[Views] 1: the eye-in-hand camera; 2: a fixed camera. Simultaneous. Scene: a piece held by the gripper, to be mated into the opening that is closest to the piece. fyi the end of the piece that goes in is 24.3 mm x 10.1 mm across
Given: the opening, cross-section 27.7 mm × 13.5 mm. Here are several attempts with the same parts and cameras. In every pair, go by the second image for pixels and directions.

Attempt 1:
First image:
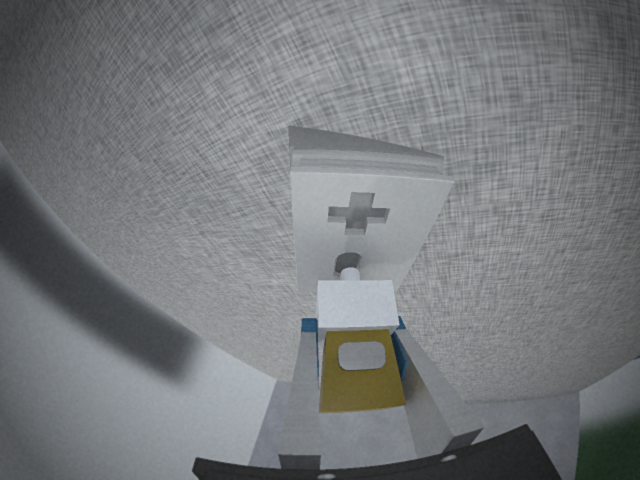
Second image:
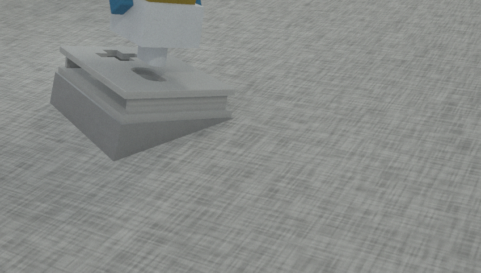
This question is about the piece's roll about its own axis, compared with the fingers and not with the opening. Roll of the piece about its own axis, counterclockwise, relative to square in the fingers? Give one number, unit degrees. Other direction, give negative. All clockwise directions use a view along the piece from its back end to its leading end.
0.0
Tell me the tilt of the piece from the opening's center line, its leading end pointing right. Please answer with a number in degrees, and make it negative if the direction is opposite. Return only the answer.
0.0
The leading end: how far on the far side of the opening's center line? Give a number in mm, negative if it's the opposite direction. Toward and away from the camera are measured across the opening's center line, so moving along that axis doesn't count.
0.0
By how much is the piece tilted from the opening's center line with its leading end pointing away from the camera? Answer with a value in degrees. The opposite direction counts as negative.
0.0
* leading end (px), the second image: (151, 61)
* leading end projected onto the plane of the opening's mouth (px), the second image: (149, 74)

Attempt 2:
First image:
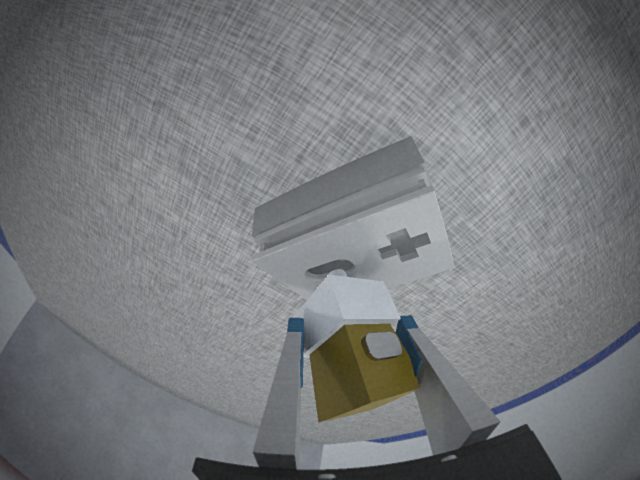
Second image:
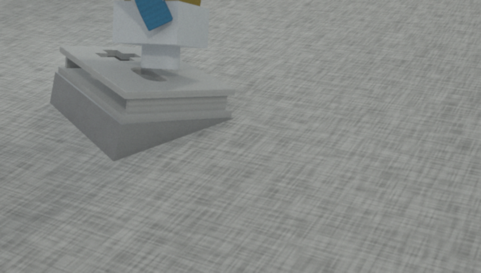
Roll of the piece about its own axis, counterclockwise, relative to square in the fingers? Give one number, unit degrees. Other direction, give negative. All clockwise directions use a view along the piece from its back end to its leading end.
-27.4
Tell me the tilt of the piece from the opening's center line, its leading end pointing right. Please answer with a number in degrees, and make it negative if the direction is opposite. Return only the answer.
4.1
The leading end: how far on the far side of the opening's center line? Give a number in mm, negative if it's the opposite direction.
0.3
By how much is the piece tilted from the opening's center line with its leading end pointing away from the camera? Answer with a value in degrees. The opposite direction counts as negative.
-13.9
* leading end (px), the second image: (159, 68)
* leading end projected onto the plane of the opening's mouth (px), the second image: (159, 75)

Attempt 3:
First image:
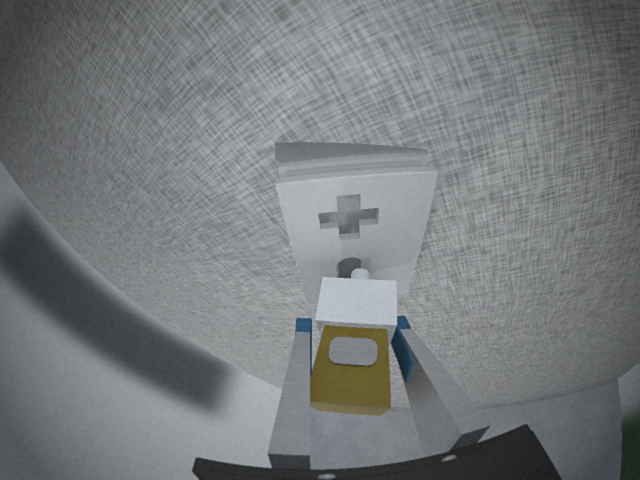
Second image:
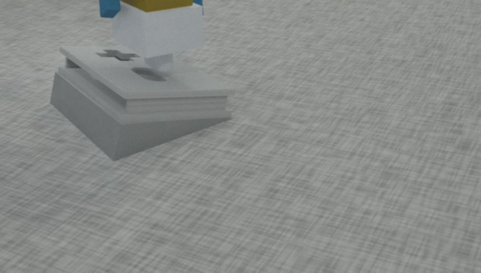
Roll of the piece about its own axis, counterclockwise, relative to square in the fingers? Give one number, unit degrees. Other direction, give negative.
8.2
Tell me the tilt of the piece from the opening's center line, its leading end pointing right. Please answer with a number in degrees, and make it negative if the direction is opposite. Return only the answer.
9.1
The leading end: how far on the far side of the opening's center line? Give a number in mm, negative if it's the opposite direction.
2.4
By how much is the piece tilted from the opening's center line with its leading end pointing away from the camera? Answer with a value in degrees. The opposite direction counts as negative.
5.4
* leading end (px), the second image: (158, 65)
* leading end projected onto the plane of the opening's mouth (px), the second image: (157, 74)

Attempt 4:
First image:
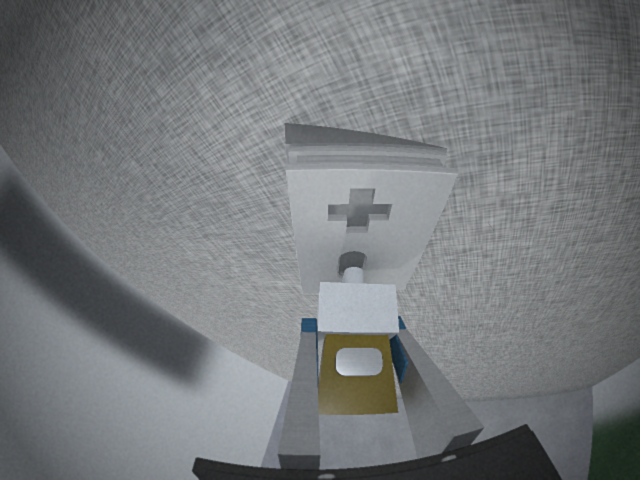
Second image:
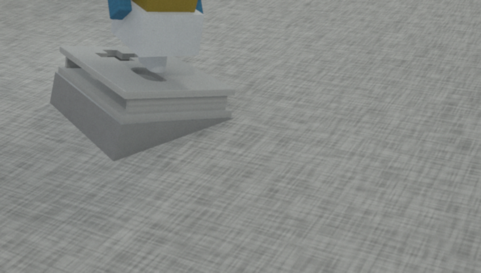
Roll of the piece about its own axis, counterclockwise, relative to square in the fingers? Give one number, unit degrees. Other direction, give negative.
0.1
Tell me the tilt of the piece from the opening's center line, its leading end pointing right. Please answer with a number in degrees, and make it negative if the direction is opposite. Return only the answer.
0.1
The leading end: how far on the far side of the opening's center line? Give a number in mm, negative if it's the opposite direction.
-1.1
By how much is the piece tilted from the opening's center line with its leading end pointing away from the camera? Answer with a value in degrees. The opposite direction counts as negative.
6.4
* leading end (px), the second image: (151, 65)
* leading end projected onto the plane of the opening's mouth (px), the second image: (150, 74)

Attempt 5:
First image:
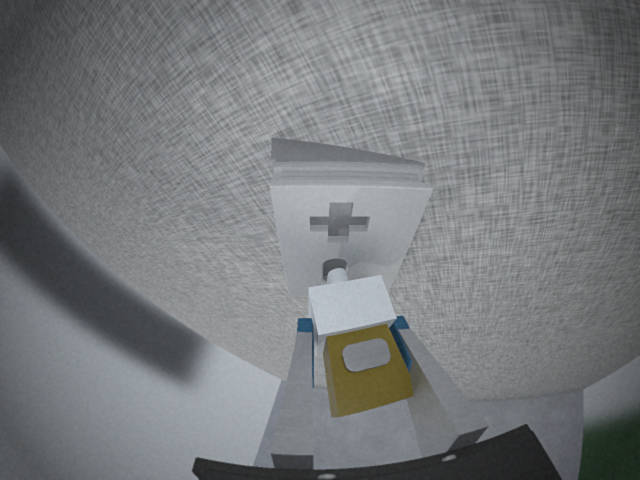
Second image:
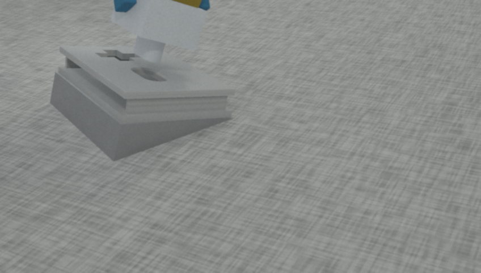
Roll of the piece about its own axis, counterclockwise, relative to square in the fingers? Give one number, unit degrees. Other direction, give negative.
0.0
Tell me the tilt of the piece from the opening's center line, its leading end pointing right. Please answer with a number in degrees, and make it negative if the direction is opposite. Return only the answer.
-9.7
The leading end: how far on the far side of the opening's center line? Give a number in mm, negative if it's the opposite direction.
5.4
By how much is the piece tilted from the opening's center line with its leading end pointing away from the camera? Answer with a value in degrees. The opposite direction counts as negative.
-4.9
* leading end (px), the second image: (145, 57)
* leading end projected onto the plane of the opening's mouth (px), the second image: (144, 71)
